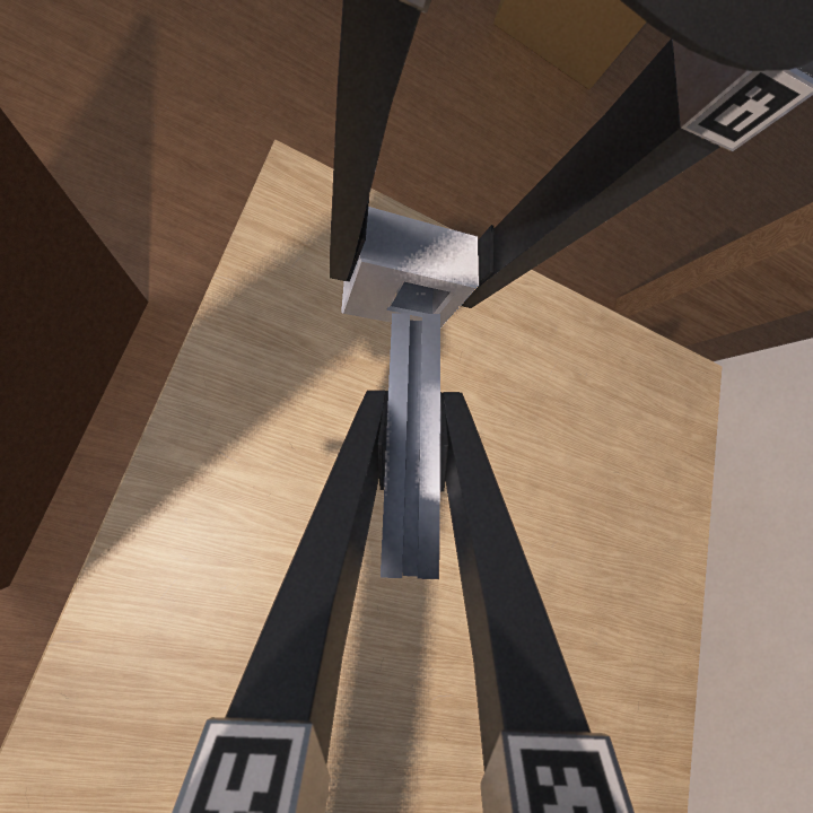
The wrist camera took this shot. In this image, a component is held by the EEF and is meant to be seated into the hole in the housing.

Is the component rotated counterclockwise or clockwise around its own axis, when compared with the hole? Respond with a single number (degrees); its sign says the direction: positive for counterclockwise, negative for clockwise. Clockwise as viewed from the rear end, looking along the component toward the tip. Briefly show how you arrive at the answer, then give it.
Across its tip, its midline runs from (393, 325) to (438, 325)
Matched to the hole, that would run from (394, 321) to (437, 329)
So it's rolled about 19° counterclockwise
=> 19

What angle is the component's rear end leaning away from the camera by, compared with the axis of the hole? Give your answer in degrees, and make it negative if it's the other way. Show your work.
Tip at (416, 325)
50 mm back along its center line: (413, 437)
If it were straight, that would be at (413, 437)
The difference has a component of 0.0 px farther from the camera
At about 0.51 px/mm, that's 0.0 / 0.51 = 0.0 mm
Its rear end leans asin(0.0 / 50) = 0° that way
=> 0

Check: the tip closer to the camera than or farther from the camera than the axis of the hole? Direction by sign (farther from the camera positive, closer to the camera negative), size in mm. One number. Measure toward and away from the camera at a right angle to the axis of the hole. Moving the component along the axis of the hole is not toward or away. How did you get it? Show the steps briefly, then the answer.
Tip at (416, 325), hole at (419, 302)
Gap along the axis ≈ 14.8 mm
Pushed straight in, it lands at (416, 295)
Its miss has a component of 6.4 px closer to the camera
Scale that way ≈ 1.21 px/mm
Offset = 6.4 / 1.21 = 5.3 mm
=> -5.3

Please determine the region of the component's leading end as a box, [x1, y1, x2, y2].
[392, 313, 440, 336]

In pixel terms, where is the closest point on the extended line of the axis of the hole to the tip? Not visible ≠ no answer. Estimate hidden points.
(419, 331)
